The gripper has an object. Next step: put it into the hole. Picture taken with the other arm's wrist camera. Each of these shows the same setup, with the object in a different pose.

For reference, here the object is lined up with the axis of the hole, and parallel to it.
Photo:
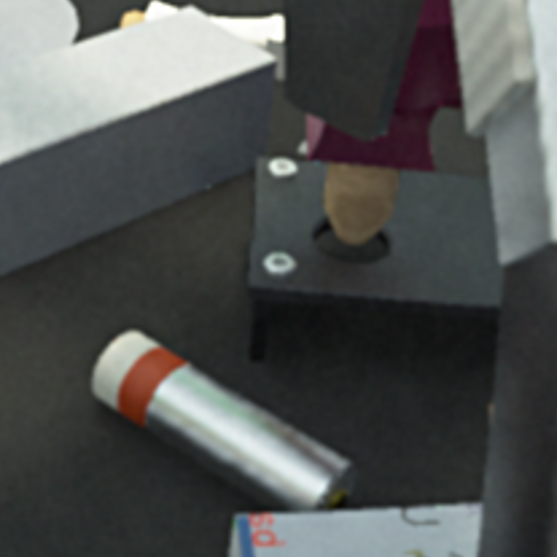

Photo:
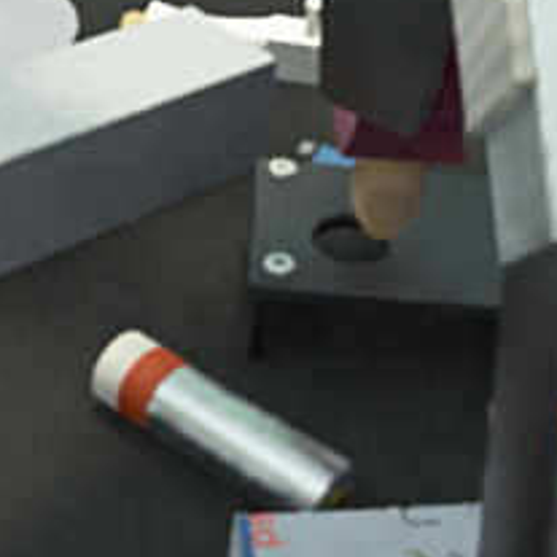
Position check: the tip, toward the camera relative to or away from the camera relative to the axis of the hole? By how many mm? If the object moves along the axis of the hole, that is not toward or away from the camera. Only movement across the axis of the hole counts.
Toward, 2 mm

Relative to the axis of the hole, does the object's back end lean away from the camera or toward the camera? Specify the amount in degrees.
0.0 deg

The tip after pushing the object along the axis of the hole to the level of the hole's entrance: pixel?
[377, 248]

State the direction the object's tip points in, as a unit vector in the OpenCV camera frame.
[-0.05, 0.86, 0.51]

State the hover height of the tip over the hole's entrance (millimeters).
5 mm

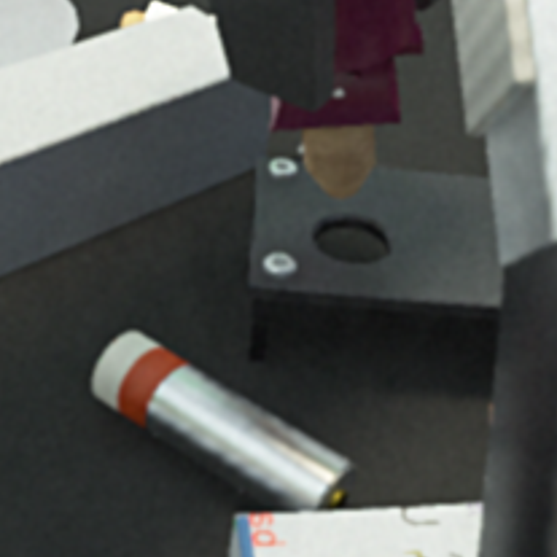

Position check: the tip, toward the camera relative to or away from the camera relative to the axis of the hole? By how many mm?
Away, 3 mm

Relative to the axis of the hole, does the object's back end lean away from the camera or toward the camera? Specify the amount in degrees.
Toward, 7.2 deg

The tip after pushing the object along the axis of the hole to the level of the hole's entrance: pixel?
[336, 225]

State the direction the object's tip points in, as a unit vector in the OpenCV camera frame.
[0.15, 0.81, 0.57]

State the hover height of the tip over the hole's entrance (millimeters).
9 mm

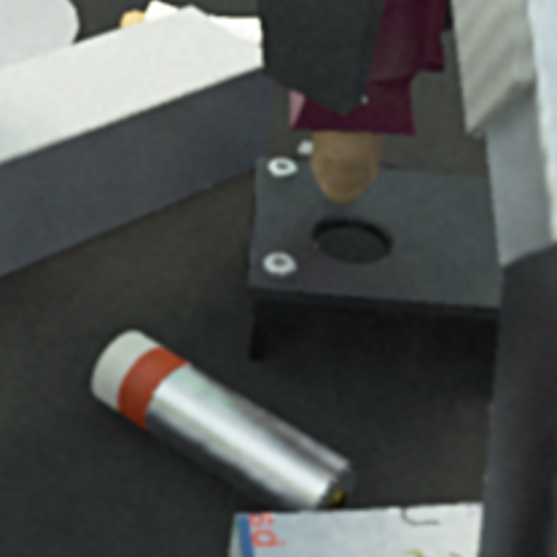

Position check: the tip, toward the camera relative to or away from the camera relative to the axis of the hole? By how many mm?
Away, 10 mm

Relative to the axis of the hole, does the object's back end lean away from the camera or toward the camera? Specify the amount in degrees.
Toward, 4.9 deg

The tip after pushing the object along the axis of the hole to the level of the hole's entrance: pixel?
[340, 204]

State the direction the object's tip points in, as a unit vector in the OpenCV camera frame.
[0.01, 0.82, 0.57]

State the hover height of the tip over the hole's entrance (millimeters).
3 mm

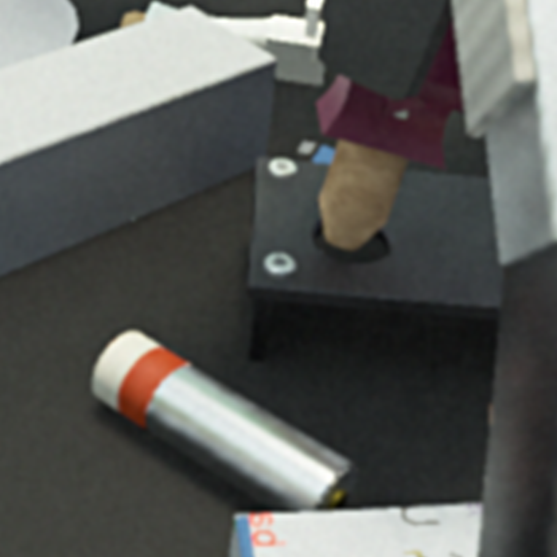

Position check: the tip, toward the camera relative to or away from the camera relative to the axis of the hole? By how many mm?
Toward, 5 mm

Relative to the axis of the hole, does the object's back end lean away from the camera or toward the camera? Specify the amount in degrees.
Away, 15.7 deg

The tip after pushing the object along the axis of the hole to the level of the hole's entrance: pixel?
[340, 251]

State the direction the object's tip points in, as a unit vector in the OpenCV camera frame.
[-0.26, 0.92, 0.29]

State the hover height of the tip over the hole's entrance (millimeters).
2 mm

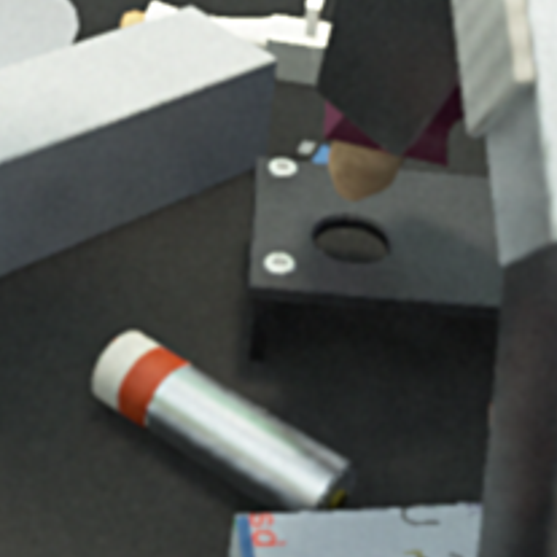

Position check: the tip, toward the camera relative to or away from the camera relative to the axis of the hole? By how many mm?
Away, 4 mm

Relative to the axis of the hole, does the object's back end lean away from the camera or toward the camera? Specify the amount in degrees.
Toward, 14.7 deg

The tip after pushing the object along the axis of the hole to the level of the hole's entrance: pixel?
[344, 223]

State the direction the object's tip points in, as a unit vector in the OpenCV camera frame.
[-0.18, 0.66, 0.73]

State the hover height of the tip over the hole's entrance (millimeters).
9 mm

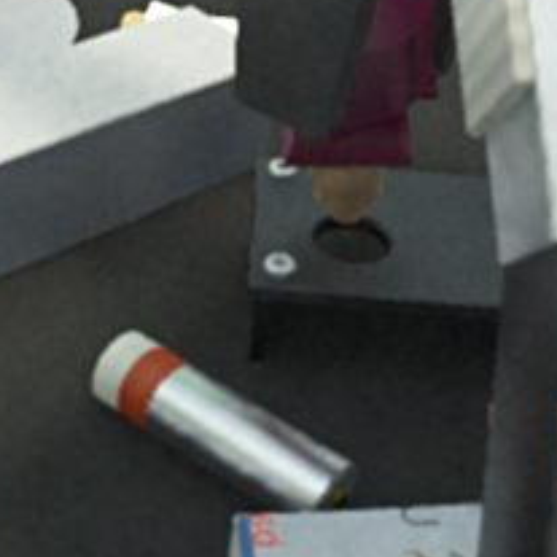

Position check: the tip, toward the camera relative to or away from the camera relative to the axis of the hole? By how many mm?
Away, 5 mm

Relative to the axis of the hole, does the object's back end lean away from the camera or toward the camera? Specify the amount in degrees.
Toward, 13.1 deg

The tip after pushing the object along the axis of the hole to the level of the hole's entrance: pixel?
[345, 222]

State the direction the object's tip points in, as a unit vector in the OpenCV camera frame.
[0.12, 0.74, 0.66]

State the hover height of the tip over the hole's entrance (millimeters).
3 mm

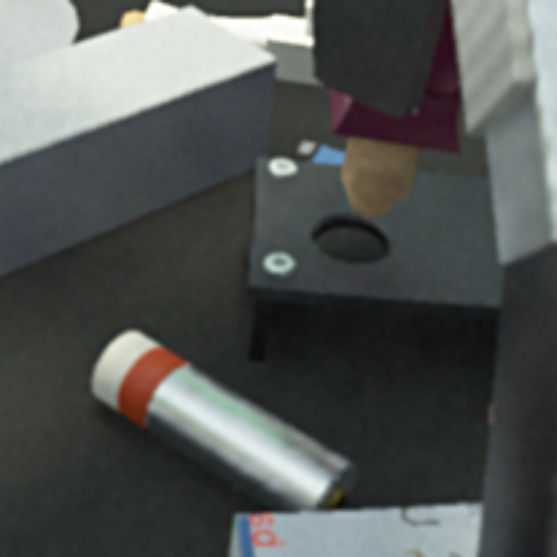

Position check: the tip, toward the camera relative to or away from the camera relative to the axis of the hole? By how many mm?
Toward, 1 mm

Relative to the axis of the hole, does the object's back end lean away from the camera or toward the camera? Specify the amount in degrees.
Toward, 3.1 deg

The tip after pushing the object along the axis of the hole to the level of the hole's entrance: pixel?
[362, 243]

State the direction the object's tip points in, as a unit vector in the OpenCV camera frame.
[-0.11, 0.82, 0.57]

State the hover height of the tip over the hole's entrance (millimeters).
9 mm
